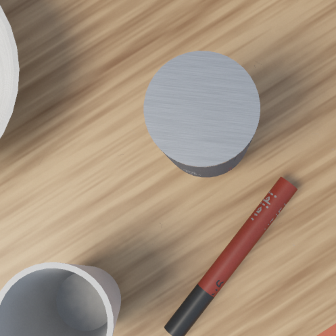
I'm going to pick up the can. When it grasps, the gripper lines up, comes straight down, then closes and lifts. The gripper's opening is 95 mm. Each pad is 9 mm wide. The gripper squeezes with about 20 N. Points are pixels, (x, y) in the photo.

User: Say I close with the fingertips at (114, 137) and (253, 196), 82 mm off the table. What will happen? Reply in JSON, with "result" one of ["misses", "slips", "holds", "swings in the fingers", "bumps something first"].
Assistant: {"result": "slips"}
